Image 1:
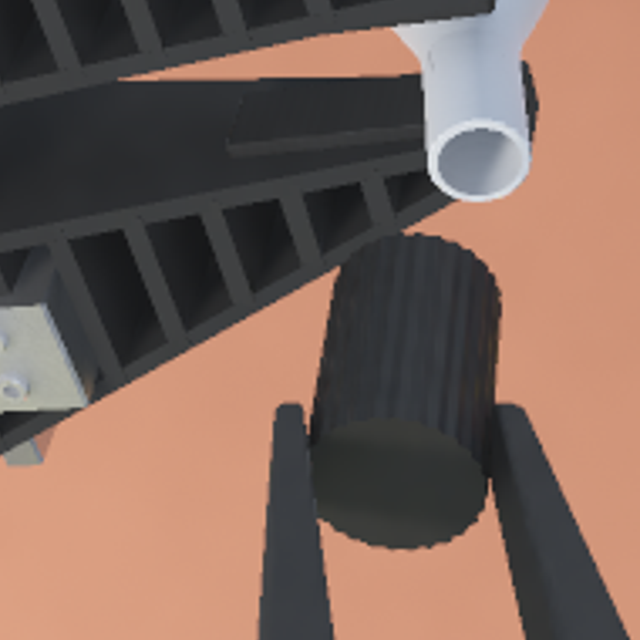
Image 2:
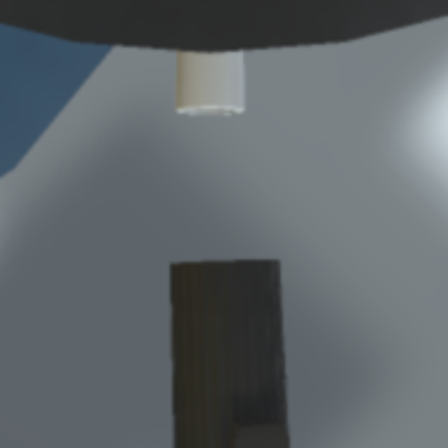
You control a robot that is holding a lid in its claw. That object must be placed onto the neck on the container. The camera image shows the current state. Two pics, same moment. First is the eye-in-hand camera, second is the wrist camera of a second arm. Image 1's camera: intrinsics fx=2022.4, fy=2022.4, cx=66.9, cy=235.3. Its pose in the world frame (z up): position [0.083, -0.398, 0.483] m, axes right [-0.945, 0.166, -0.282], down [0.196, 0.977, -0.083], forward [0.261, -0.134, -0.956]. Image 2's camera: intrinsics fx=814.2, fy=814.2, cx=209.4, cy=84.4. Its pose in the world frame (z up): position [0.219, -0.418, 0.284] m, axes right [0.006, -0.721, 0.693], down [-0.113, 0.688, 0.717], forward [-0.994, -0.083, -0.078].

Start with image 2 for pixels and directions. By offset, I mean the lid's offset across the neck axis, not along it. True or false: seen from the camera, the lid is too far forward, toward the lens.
True
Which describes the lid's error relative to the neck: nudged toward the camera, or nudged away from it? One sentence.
It's nudged toward the camera.
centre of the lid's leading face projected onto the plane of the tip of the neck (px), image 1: [410, 159]
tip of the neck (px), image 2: [209, 111]
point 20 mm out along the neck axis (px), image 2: [209, 245]
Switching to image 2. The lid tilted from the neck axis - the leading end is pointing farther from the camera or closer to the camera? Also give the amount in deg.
farther, 6 deg
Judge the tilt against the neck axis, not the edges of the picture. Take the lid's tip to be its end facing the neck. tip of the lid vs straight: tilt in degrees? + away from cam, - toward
+6°
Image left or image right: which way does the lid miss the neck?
Image right
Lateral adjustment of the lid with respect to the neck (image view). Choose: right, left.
Left
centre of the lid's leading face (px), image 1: [416, 298]
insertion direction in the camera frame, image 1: [0.11, -0.62, 0.78]
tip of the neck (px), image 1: [479, 162]
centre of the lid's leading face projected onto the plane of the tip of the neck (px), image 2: [224, 106]
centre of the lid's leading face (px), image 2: [224, 261]
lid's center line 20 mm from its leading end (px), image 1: [398, 447]
